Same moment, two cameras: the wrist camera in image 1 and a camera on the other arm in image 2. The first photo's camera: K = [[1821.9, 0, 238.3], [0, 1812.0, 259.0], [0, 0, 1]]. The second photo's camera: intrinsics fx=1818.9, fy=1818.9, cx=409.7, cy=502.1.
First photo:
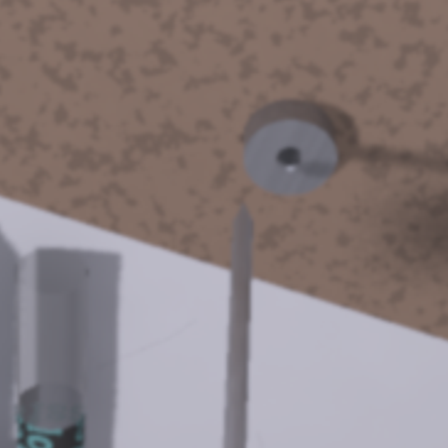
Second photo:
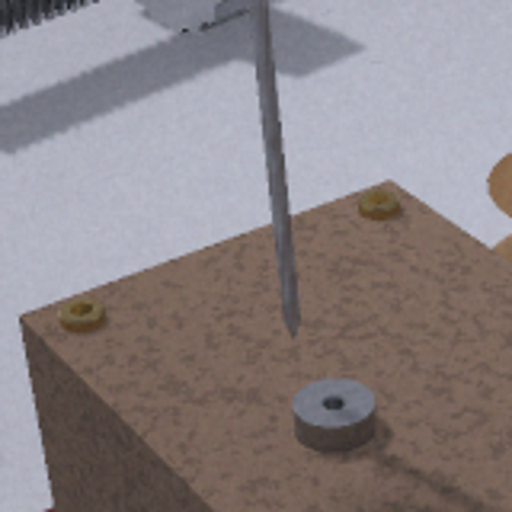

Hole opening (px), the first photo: (290, 158)
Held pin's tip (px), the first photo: (243, 204)
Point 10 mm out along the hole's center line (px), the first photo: (292, 225)
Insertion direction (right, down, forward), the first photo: [0.00, -0.64, 0.77]
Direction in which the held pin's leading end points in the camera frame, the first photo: [0.03, -0.65, 0.76]
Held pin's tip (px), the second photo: (294, 340)
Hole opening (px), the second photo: (333, 402)
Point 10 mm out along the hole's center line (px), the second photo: (329, 322)
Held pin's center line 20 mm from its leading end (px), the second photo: (275, 167)
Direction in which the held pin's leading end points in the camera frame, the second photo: [0.05, 0.77, 0.63]
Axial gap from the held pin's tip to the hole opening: 6.5 mm
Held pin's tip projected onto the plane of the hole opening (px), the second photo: (298, 391)
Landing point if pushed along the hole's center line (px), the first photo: (243, 160)
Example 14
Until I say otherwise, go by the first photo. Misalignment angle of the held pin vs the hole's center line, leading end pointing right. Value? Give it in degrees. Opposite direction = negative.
1.5
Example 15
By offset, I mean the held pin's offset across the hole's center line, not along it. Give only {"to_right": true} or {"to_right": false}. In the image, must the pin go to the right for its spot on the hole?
{"to_right": true}
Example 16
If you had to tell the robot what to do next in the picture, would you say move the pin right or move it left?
I'd say move it right.
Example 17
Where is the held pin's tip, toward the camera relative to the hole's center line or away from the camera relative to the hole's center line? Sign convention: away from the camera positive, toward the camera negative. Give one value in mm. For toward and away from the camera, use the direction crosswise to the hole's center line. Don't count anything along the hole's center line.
0.2
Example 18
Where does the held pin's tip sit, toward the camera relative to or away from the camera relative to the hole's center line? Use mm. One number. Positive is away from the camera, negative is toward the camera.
0.2
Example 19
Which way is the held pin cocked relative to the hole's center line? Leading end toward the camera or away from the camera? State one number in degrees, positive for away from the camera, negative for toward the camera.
-0.8
